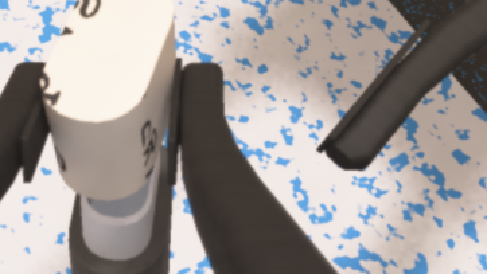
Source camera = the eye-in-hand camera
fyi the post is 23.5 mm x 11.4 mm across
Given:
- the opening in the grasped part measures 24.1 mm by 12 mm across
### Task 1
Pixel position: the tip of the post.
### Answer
[121, 162]

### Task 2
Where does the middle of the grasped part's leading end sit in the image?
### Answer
[119, 126]

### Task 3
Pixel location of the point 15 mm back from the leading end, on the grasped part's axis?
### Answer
[112, 67]

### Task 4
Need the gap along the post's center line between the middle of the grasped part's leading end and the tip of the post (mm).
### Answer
10

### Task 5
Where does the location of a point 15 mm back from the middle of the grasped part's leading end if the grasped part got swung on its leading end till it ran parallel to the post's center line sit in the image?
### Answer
[118, 65]

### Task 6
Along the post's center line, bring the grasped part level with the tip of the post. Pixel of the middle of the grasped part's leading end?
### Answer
[120, 161]

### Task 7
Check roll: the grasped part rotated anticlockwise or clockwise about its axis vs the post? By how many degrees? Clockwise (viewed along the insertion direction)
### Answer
10° clockwise

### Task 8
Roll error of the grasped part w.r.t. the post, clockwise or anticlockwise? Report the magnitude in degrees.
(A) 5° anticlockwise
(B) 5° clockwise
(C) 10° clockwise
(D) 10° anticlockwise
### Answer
C

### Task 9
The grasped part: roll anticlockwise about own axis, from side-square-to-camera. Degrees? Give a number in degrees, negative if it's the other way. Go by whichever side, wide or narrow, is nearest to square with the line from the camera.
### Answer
-24

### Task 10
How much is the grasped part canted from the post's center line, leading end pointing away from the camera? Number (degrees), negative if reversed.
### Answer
+1

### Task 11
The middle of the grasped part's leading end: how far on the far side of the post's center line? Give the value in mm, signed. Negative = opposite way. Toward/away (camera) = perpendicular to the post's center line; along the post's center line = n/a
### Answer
0

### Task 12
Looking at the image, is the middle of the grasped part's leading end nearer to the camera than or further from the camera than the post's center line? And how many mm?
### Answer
0 mm

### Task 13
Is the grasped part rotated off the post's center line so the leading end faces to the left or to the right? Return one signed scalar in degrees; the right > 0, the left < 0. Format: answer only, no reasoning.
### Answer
+4

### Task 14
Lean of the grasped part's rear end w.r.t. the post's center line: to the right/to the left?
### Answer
left

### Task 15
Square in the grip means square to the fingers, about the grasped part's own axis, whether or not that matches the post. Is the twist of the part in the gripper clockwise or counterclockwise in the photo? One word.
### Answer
clockwise

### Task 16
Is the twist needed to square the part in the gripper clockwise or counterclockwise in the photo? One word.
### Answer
counterclockwise
